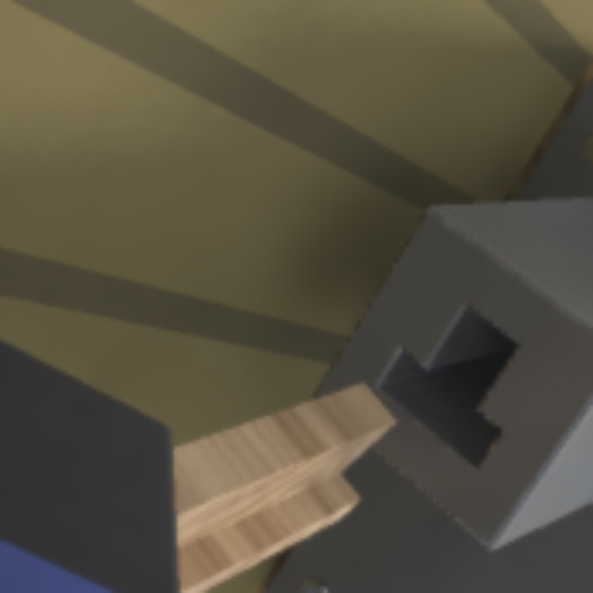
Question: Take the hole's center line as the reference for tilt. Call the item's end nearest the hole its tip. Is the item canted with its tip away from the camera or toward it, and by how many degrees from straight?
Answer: Tip away from the camera, 7°
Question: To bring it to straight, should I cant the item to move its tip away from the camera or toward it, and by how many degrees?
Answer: Tip toward the camera, 7°
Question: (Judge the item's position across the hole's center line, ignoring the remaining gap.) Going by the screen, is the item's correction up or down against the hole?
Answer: The correction is up on the screen.
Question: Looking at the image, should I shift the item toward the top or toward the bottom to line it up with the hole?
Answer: Shift it toward the top of the image.
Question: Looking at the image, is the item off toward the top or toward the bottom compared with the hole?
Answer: It's off toward the bottom of the image.
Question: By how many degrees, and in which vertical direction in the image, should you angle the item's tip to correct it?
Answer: 2° down
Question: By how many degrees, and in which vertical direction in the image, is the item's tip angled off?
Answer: 2° up
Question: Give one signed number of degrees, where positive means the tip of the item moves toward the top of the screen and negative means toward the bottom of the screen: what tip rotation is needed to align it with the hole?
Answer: -2
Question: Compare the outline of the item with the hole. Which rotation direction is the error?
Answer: Clockwise
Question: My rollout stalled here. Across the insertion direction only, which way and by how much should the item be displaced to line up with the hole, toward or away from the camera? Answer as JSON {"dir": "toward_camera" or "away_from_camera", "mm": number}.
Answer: {"dir": "toward_camera", "mm": 8.2}
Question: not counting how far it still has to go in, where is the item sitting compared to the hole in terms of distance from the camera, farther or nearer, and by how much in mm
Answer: farther, 8.2 mm
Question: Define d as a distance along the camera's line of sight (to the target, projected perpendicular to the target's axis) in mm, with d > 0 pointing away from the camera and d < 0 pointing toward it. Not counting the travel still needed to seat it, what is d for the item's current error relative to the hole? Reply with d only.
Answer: 8.2
